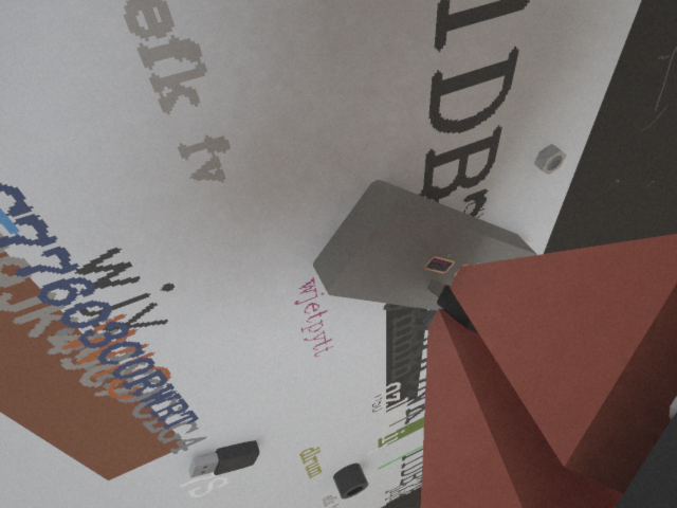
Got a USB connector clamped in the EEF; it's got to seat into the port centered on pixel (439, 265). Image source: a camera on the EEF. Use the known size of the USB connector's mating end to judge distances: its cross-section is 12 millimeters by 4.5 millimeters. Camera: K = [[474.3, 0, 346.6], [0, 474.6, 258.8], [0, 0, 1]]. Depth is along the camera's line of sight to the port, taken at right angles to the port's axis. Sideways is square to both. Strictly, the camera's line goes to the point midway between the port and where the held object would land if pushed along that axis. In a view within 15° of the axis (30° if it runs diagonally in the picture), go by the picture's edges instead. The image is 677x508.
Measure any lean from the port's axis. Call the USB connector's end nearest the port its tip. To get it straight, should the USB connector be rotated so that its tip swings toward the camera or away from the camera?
Toward the camera
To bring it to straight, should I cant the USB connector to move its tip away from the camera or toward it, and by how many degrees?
Tip toward the camera, 29°
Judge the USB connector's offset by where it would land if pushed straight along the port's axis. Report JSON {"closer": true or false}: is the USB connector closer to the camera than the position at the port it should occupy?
{"closer": false}
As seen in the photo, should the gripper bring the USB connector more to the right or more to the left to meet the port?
It should bring it more to the right.
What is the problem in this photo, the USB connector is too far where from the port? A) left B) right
A
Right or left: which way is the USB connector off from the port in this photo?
It's off to the left.
